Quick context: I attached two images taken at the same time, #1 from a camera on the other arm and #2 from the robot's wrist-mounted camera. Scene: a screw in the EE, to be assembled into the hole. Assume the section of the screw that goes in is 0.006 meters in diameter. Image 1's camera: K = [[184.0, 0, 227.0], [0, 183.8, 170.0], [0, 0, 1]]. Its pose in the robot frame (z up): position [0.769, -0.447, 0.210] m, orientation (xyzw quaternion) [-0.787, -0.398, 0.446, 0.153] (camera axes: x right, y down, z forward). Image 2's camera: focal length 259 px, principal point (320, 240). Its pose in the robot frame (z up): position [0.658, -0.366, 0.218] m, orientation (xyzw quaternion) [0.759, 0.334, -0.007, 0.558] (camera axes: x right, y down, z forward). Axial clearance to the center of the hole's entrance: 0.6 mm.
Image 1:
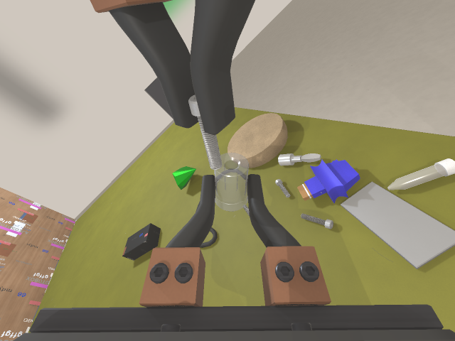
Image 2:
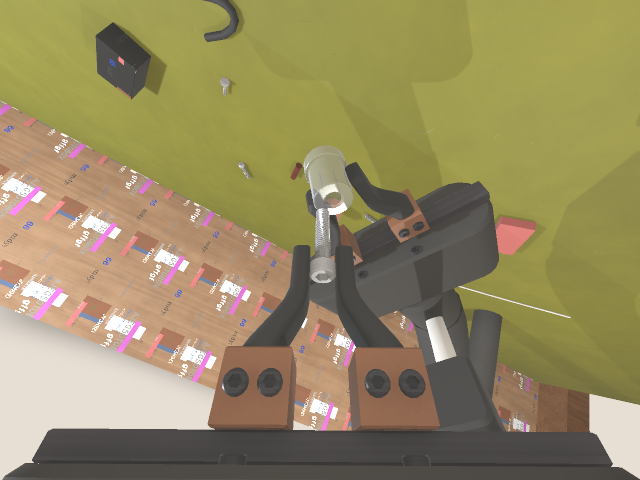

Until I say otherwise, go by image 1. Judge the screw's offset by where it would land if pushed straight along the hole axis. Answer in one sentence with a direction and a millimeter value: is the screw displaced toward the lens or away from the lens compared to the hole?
It is displaced 2 mm toward the lens.

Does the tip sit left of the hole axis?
Yes

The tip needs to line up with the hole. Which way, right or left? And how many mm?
7 mm right

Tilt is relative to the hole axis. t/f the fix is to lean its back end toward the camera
true
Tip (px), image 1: (216, 165)
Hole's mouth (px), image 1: (231, 163)
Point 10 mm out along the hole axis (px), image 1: (231, 147)
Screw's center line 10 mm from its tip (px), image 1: (212, 148)
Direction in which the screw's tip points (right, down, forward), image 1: [0.13, 0.74, 0.66]
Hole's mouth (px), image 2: (333, 200)
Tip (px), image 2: (322, 212)
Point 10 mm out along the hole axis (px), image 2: (338, 216)
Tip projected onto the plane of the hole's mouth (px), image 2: (322, 211)
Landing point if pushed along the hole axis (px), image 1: (216, 166)
